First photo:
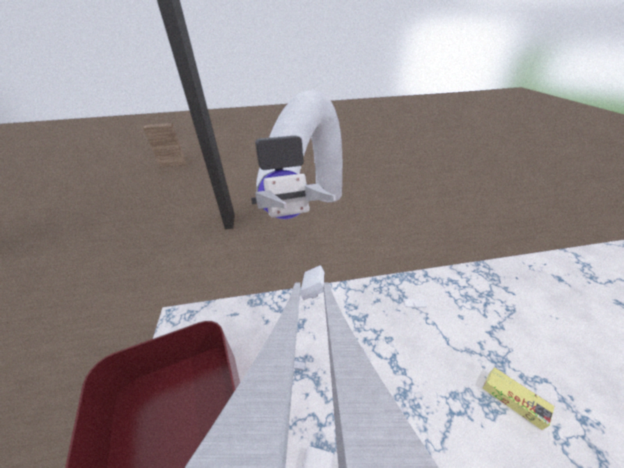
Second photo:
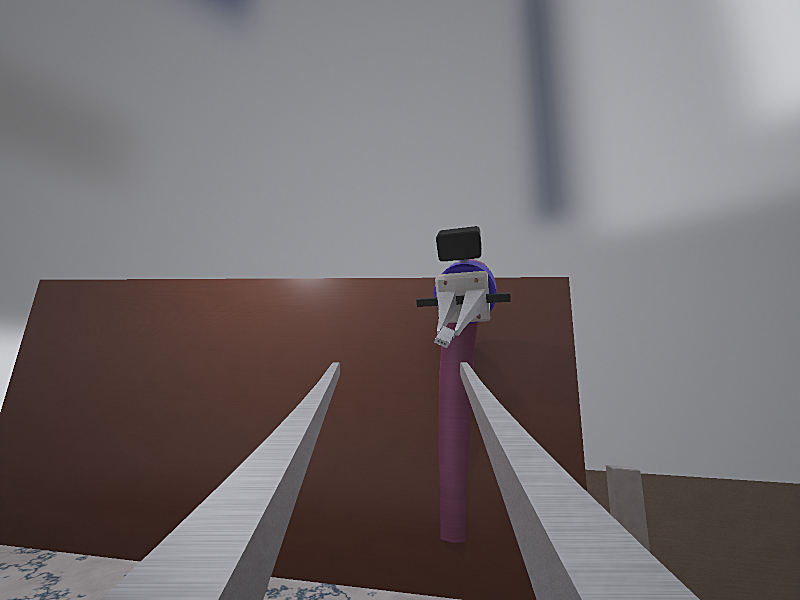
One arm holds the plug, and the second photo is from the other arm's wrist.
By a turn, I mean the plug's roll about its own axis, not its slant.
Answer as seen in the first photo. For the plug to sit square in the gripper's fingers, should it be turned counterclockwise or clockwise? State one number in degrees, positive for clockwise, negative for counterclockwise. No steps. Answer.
26

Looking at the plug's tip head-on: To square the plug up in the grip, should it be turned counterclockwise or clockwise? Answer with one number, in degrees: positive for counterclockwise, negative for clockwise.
26

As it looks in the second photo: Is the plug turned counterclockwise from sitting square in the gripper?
no
